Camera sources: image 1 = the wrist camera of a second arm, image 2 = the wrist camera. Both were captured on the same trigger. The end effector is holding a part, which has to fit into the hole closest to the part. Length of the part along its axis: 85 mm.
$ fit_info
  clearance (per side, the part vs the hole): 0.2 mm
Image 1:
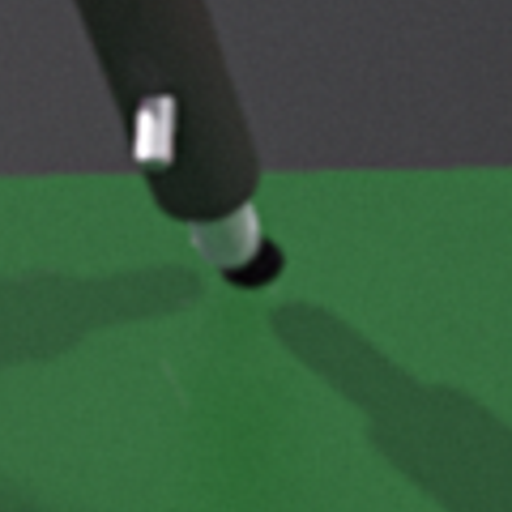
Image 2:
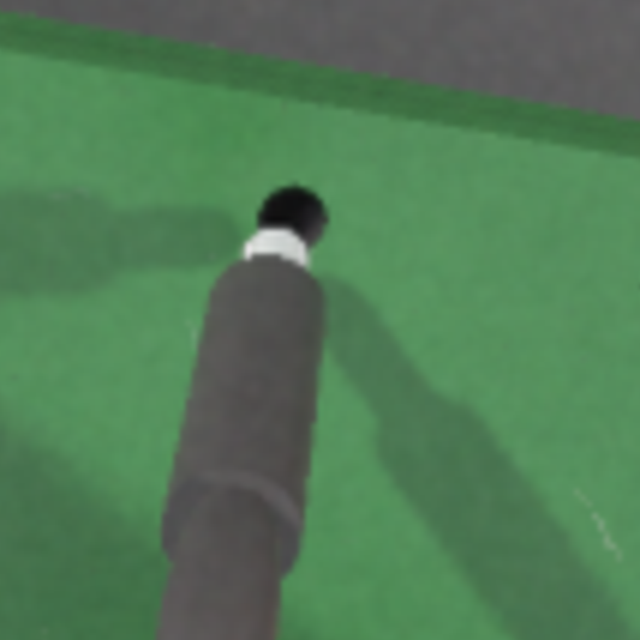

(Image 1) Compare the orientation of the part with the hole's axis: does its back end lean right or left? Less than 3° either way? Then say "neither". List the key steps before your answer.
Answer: Leading end at (230, 246)
20 mm back along its center line: (176, 98)
If it were straight, that would be at (203, 79)
The difference has a component of 29.8 px left
At about 14.61 px/mm, that's 29.8 / 14.61 = 2.0 mm
Its back end leans asin(2.0 / 20) = 6° that way, so its leading end points right
Answer: Left
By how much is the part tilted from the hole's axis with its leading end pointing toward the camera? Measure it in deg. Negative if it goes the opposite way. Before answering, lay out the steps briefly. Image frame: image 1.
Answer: Leading end at (230, 246)
20 mm back along its center line: (176, 98)
If it were straight, that would be at (203, 79)
The difference has a component of 13.6 px toward the camera
At about 11.08 px/mm, that's 13.6 / 11.08 = 1.2 mm
Its back end leans asin(1.2 / 20) = 3° that way, so its leading end points away from the camera
Answer: -3
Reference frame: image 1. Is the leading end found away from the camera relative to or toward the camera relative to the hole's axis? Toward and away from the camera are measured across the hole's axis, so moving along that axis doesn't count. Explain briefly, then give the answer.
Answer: Image 1: leading end at (230, 246), hole at (251, 262)
Image 2: leading end at (276, 254), hole at (292, 219)
Let g be the gap along the axis, d the offset away from image 1's camera, and s the offset to the right in image 1
s ≈ -1.4 mm
In image 1 it looks 1.5 mm out along the axis: 0.59 g + 0.81 d = 1.5
In image 2 it looks 2.2 mm out along the axis: 0.31 g - 0.94 d + 0.16 s = 2.2
Solving: g = 4.2 mm, d = -1.2 mm
Answer: Toward
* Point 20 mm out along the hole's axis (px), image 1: (226, 100)
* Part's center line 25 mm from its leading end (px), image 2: (251, 406)
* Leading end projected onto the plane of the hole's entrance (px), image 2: (273, 236)
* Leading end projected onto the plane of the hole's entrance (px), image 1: (235, 278)
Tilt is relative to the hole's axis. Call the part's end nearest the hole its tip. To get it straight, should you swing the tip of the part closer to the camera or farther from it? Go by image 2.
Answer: farther
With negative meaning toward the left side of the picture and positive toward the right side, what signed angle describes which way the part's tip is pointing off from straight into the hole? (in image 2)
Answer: +6°
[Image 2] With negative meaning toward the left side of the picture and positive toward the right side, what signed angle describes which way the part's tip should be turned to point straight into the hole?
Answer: -6°
